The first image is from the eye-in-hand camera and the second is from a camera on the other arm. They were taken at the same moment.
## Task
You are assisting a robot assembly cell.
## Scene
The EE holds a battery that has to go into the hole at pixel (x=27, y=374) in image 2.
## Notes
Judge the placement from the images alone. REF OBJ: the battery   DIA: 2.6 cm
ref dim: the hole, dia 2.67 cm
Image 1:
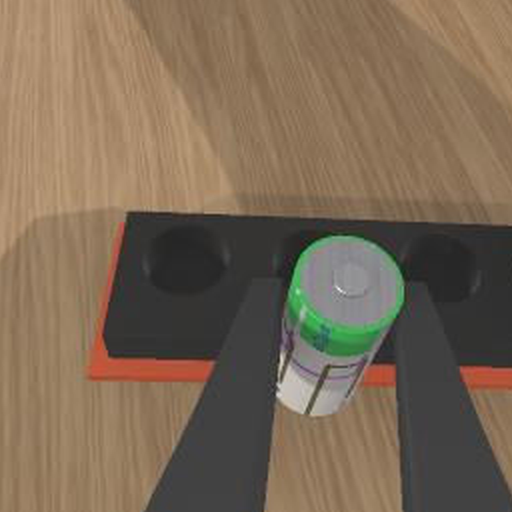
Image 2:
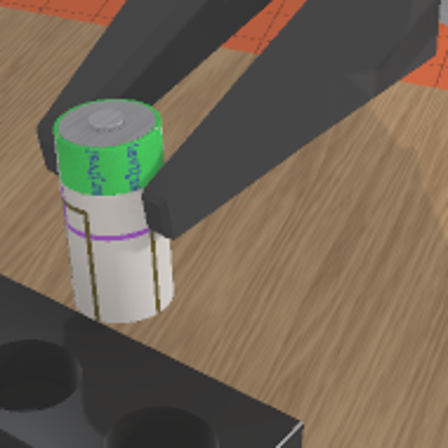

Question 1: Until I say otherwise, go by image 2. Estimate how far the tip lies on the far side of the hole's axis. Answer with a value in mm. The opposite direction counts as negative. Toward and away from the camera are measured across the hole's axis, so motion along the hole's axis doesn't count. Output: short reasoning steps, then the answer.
Image 2: tip at (123, 295), hole at (27, 374)
Image 1: tip at (313, 371), hole at (314, 263)
Let g be the gap along the axis, d the offset away from image 2's camera, and s the offset to the right in image 2
s ≈ 25.3 mm
In image 2 it looks 18.7 mm out along the axis: 0.75 g + 0.66 d - 0.03 s = 18.7
In image 1 it looks -30.5 mm out along the axis: 0.55 g - 0.56 d - 0.61 s = -30.5
Solving: g = 1.2 mm, d = 28.1 mm
Answer: 28.1

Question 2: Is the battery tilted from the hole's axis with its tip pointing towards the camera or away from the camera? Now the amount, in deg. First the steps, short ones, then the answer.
If it were straight, the battery would be seen about 52° from end-on
It's seen about 56° from end-on
Its tail end leans 56 - 52 = 4° away from the camera, so its tip points towards the camera
Answer: Towards, 4°

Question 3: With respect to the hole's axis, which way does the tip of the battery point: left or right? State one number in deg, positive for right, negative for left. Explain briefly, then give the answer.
Tip at (123, 295)
50 mm back along its center line: (106, 122)
If it were straight, that would be at (121, 129)
The difference has a component of 14.3 px left
At about 4.21 px/mm, that's 14.3 / 4.21 = 3.4 mm
Its tail end leans asin(3.4 / 50) = 4° that way, so its tip points right
Answer: 4
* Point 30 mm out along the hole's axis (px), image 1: (322, 205)
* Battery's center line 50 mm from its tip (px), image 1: (350, 281)
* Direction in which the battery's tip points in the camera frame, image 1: [-0.18, 0.63, 0.75]
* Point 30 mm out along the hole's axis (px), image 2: (19, 278)
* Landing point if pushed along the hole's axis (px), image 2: (124, 299)
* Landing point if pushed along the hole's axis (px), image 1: (312, 373)

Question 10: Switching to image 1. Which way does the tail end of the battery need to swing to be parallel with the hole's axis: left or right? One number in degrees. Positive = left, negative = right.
6

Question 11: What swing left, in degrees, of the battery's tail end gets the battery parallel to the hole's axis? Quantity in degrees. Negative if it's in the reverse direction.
6
